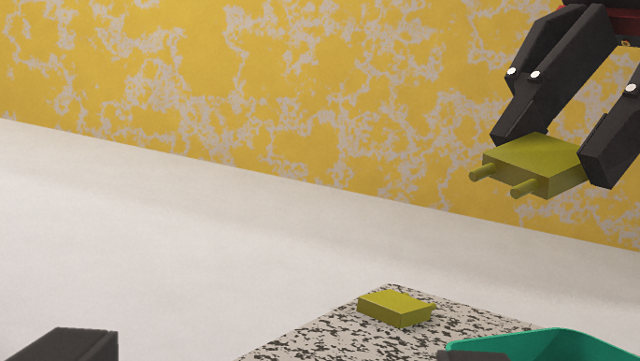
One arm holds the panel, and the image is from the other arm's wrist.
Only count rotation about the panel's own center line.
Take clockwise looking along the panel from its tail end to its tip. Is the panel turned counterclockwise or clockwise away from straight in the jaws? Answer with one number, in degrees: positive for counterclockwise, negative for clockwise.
5.7
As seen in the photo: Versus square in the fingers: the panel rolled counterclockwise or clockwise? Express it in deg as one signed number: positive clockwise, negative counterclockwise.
5.7
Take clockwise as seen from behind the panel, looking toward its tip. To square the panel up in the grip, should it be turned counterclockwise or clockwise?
Clockwise
